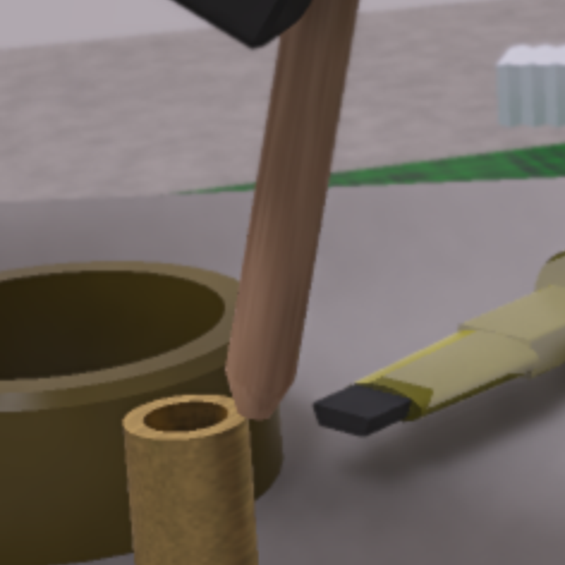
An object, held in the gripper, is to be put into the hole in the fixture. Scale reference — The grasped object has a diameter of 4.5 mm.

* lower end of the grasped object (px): (253, 412)
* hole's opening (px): (185, 416)
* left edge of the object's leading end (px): (236, 411)
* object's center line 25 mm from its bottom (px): (317, 33)
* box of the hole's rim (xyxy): [142, 401, 228, 432]
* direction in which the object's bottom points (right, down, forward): [-0.19, 0.96, 0.21]
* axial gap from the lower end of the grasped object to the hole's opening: 0.4 mm
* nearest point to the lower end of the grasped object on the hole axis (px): (185, 410)
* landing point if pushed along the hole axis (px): (254, 418)
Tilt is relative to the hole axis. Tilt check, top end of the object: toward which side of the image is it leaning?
Right
